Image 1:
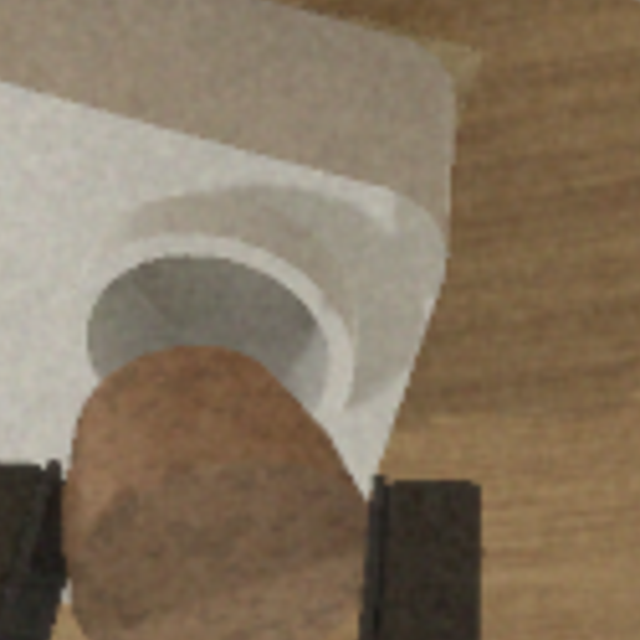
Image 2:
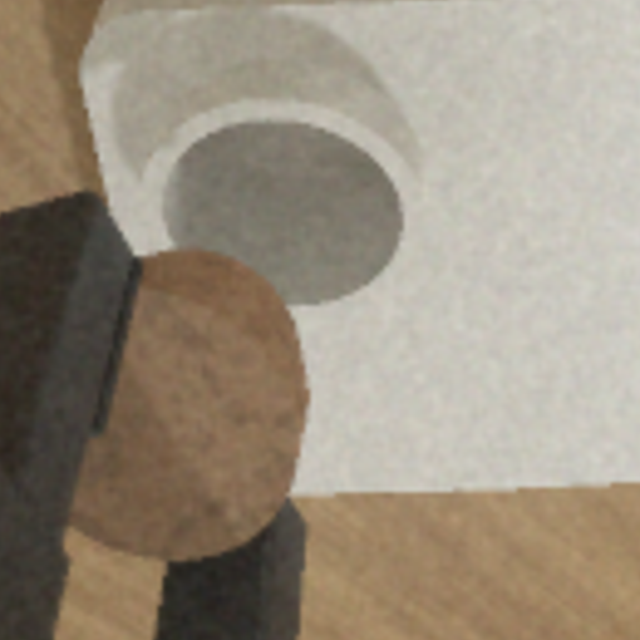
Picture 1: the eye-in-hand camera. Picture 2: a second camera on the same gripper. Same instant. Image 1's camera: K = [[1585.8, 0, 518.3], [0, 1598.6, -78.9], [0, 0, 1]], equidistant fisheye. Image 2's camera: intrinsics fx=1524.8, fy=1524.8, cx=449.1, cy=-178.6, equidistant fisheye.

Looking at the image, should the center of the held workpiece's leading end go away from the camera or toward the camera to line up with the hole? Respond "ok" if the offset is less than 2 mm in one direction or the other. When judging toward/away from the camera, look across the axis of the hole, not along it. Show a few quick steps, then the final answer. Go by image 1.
Image 1: leading end at (183, 430), hole at (207, 356)
Image 2: leading end at (197, 345), hole at (281, 217)
Let g be the gap along the axis, d the offset away from image 1's camera, and s the offset to the right in image 1
s ≈ -0.7 mm
In image 1 it looks 9.1 mm out along the axis: 0.64 g + 0.77 d = 9.1
In image 2 it looks -7.7 mm across the axis (right is positive): 0.97 d - 0.24 s = -7.7
Solving: g = 24.0 mm, d = -8.1 mm
Final answer: away
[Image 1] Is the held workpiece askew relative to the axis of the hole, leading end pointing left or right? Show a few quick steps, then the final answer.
Leading end at (183, 430)
20 mm back along its center line: (221, 554)
If it were straight, that would be at (153, 554)
The difference has a component of 66.2 px right
At about 9.54 px/mm, that's 66.2 / 9.54 = 6.9 mm
Its back end leans asin(6.9 / 20) = 20° that way, so its leading end points left
Final answer: left
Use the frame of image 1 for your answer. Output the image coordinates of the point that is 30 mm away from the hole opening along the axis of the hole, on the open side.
(168, 516)
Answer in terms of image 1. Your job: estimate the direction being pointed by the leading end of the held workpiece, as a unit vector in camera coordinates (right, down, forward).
[-0.36, -0.41, 0.84]
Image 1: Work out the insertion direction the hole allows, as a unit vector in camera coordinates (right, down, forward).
[-0.01, -0.39, 0.92]
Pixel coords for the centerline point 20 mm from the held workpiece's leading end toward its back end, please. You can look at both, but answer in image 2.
(154, 416)
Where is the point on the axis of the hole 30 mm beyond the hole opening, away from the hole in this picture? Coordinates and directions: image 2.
(257, 376)
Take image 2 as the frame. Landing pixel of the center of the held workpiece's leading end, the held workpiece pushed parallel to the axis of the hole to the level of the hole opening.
(222, 222)
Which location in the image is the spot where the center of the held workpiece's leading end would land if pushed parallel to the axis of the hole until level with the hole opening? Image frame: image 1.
(213, 307)
